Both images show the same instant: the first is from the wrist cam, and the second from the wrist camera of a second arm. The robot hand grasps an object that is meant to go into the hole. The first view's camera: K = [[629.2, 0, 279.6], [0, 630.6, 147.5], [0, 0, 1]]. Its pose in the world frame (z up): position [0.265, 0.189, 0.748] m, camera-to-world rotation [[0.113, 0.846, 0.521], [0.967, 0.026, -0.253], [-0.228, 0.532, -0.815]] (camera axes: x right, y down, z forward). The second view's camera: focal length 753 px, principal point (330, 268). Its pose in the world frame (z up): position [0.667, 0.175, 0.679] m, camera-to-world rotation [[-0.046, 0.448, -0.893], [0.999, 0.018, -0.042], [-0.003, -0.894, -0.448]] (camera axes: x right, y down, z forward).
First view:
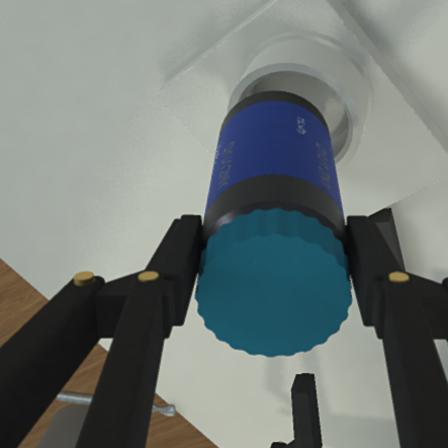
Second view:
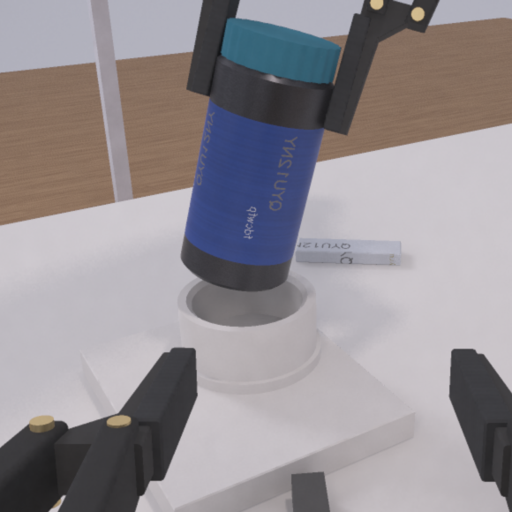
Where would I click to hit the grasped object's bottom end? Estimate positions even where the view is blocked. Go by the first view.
(274, 140)

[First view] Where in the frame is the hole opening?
(292, 125)

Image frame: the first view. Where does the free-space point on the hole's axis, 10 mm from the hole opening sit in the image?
(287, 138)

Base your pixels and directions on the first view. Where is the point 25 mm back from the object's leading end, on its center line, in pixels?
(274, 170)

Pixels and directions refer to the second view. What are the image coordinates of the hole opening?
(247, 295)

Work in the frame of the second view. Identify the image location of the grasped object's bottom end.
(234, 268)

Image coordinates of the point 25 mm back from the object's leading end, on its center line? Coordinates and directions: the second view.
(246, 212)

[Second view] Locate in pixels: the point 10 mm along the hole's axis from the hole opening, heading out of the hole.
(245, 274)

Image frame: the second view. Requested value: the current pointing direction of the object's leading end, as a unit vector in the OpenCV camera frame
[-0.24, 0.89, 0.38]

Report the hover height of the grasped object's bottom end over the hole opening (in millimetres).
12.3

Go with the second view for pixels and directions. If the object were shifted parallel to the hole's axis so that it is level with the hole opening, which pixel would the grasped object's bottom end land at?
(235, 294)

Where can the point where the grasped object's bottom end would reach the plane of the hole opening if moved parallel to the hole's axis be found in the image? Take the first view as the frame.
(281, 124)

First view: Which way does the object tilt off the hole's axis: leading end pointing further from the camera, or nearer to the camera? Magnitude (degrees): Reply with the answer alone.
10 deg further

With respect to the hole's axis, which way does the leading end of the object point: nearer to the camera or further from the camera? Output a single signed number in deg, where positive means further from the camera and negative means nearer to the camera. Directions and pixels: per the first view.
10

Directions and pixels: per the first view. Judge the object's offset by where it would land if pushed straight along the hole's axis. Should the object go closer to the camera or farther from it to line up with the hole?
Closer

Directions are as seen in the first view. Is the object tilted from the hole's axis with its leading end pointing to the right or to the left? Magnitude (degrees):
11 deg left
